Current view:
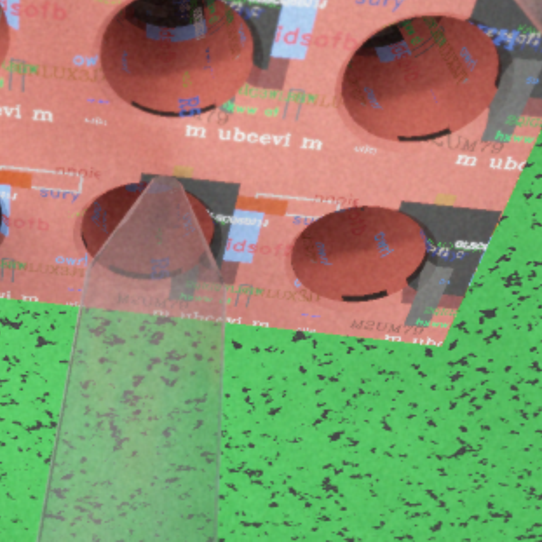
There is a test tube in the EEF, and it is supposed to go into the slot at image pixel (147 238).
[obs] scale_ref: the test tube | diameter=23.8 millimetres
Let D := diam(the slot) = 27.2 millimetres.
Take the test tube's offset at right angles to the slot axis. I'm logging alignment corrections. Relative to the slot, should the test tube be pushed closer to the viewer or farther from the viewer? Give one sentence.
It should be pushed farther from the viewer.
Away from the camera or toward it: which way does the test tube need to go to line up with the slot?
away
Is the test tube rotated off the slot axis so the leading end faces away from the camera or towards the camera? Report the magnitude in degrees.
10° towards
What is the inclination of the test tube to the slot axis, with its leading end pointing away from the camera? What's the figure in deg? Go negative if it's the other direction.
-10
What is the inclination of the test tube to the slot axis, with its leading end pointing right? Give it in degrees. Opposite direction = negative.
6
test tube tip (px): [166, 185]
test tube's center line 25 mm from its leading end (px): [152, 305]
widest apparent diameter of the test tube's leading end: 32 px
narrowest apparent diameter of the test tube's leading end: 20 px
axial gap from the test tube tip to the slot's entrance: 4 mm
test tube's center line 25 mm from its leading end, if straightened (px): [169, 290]
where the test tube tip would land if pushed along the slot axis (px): [165, 172]
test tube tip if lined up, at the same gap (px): [147, 251]
